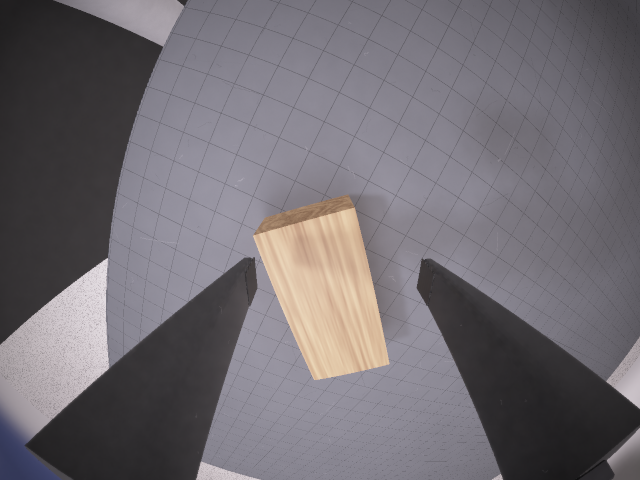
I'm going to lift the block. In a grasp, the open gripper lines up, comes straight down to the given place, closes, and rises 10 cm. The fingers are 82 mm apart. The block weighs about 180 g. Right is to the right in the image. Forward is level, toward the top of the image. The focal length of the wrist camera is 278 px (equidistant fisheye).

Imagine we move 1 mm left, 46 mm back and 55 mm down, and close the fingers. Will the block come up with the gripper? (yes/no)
yes

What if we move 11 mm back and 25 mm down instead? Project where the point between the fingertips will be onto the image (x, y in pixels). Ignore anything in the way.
(336, 270)

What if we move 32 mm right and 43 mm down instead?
(384, 242)

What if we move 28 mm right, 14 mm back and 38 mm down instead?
(378, 265)

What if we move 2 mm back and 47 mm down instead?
(334, 243)

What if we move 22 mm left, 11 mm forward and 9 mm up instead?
(292, 261)

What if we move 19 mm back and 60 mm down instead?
(333, 258)

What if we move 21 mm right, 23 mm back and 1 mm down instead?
(377, 310)
